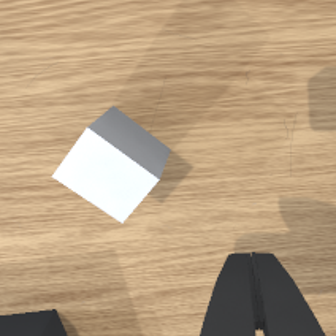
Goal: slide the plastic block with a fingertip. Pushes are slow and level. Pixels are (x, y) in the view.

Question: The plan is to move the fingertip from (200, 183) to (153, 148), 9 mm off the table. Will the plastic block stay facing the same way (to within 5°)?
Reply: No

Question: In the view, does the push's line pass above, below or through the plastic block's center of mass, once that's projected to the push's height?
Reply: Above it

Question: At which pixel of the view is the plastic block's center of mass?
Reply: (117, 161)
